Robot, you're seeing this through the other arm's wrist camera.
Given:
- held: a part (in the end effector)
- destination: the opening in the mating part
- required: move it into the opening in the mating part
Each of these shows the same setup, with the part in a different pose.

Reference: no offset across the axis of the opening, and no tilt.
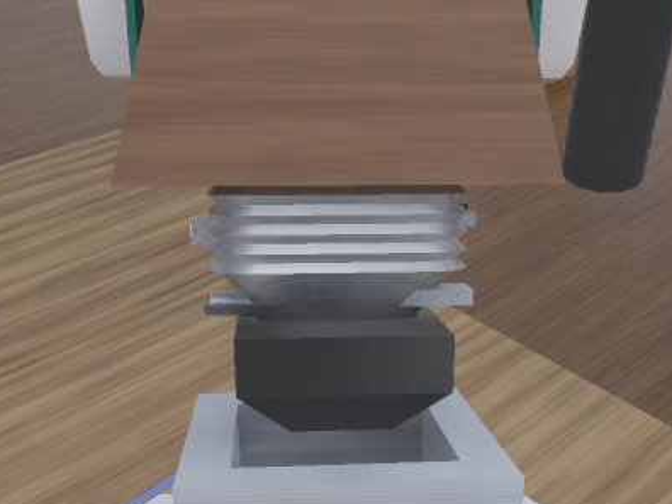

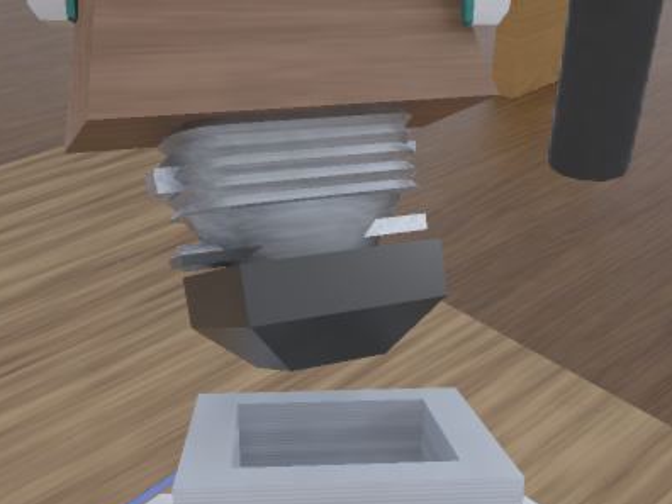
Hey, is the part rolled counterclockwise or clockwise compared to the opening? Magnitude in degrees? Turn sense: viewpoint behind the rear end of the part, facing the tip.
counterclockwise, 20 deg
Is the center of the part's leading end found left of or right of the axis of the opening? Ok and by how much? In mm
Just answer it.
left, 2.6 mm
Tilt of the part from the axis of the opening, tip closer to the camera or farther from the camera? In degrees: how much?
closer, 8 deg
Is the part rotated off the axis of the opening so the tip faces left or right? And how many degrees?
right, 8 deg
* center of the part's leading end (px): [319, 361]
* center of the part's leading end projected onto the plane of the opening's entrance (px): [320, 429]

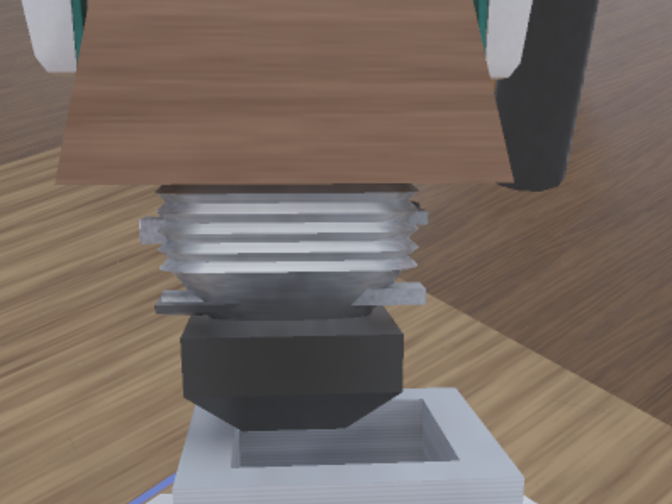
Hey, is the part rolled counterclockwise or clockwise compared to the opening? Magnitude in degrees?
0 deg
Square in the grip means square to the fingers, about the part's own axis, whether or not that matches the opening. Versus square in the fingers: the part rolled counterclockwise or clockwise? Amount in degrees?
clockwise, 5 deg
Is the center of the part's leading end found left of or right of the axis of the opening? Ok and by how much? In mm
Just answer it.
left, 6.6 mm
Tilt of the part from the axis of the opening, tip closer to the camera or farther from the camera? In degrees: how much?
0 deg
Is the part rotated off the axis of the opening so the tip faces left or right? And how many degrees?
0 deg
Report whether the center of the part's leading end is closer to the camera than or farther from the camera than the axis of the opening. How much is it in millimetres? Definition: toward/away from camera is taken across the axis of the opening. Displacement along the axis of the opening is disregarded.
closer, 0.2 mm
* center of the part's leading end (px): [292, 415]
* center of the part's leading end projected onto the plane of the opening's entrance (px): [292, 430]

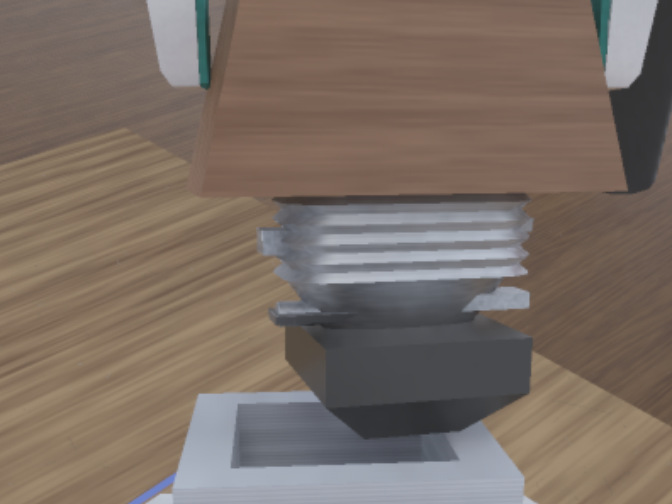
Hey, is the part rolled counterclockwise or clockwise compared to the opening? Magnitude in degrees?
counterclockwise, 10 deg
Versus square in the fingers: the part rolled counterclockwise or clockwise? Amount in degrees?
counterclockwise, 10 deg
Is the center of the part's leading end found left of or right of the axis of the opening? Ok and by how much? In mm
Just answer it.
right, 8.8 mm
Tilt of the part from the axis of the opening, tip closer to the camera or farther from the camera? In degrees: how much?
0 deg
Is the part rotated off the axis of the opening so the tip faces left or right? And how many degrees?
0 deg
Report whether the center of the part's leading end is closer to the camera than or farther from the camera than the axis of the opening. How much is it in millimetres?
farther, 1.3 mm
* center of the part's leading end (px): [398, 421]
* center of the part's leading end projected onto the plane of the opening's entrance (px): [397, 427]

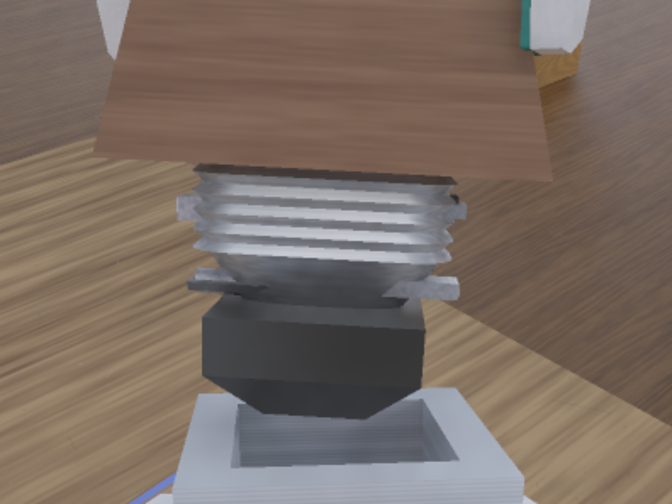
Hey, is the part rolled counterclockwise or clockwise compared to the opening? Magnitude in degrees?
clockwise, 7 deg
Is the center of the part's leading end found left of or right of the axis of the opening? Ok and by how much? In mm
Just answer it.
left, 2.9 mm
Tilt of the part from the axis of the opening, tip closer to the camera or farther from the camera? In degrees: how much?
farther, 1 deg
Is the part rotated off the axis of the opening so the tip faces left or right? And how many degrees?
left, 3 deg
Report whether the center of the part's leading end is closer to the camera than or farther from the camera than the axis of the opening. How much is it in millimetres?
closer, 0.2 mm
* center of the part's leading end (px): [317, 401]
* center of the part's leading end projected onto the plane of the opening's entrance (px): [318, 430]

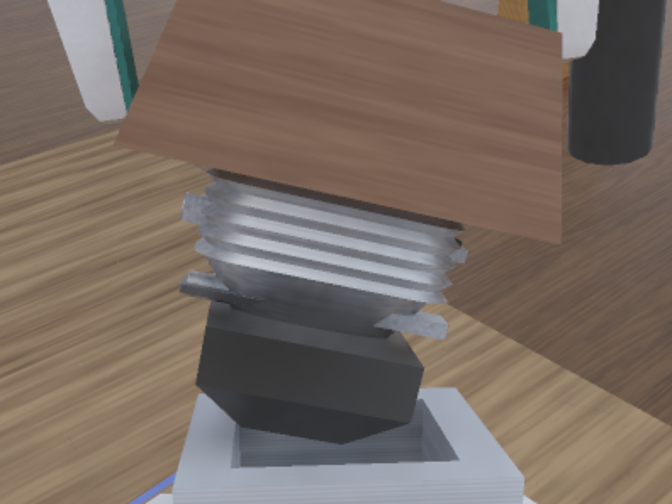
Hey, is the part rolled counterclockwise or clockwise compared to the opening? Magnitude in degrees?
counterclockwise, 1 deg
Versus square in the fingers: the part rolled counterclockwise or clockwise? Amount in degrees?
counterclockwise, 1 deg
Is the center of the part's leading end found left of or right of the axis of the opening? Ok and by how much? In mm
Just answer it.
left, 7.0 mm
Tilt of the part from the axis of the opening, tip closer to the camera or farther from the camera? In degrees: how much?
farther, 1 deg
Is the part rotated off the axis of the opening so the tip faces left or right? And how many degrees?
left, 13 deg
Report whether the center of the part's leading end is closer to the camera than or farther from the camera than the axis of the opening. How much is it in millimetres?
closer, 0.9 mm
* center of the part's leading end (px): [289, 419]
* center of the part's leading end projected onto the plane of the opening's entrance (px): [290, 432]

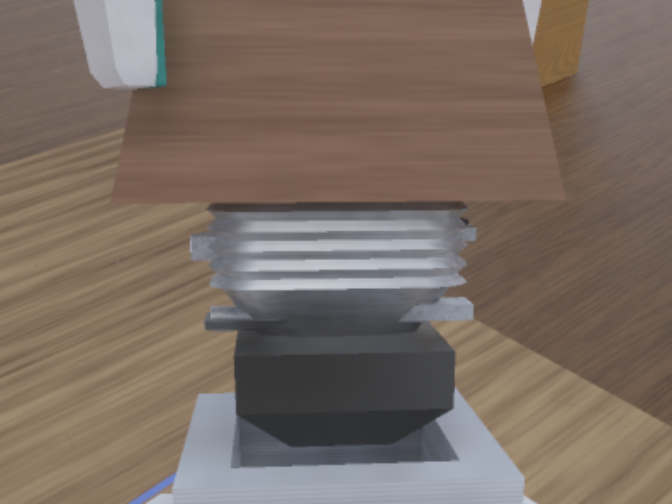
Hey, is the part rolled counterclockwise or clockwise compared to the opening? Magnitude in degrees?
0 deg
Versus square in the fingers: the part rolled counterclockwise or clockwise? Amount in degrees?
clockwise, 28 deg
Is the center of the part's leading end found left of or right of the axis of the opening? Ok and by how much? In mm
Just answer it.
0.0 mm
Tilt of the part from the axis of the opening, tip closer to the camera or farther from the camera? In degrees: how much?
0 deg
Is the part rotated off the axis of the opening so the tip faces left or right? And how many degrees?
0 deg
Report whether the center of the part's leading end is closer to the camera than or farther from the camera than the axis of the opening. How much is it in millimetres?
closer, 0.8 mm
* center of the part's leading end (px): [338, 430]
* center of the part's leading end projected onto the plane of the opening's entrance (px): [338, 431]

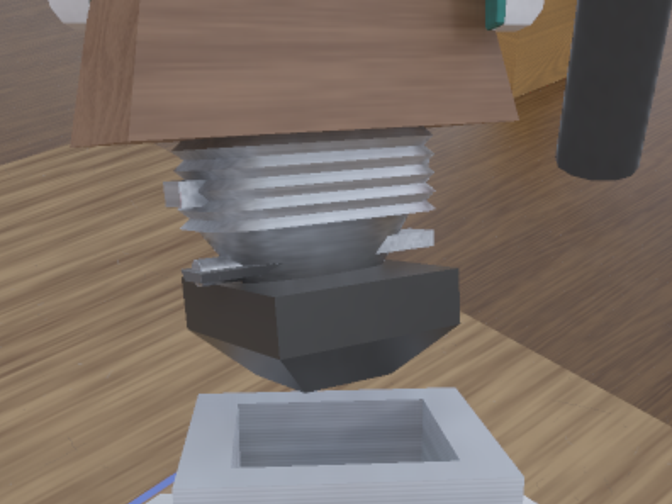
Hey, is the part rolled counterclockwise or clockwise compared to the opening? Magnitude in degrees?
counterclockwise, 28 deg
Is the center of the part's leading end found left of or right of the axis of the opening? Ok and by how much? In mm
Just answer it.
left, 2.2 mm
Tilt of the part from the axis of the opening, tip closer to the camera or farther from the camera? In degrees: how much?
0 deg
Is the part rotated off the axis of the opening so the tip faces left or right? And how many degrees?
right, 3 deg
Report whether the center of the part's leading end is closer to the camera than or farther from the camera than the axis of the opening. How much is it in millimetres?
closer, 0.4 mm
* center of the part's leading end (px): [322, 374]
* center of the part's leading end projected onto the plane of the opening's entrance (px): [323, 430]
